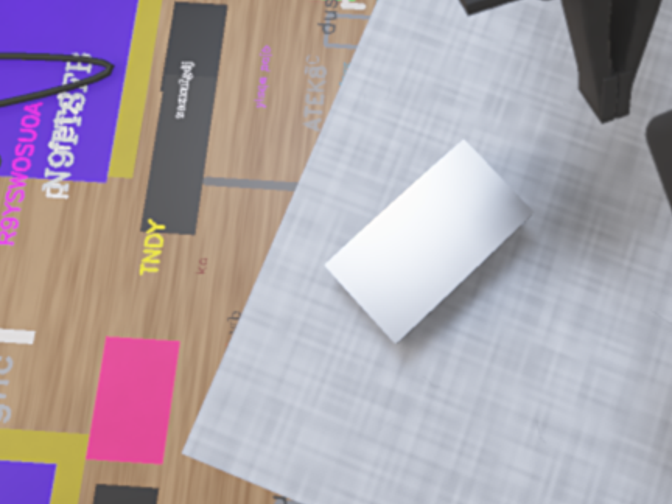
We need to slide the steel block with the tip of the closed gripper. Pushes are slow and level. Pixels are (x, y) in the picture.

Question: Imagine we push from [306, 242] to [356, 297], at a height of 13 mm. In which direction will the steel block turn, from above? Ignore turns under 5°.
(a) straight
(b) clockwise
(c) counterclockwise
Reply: c
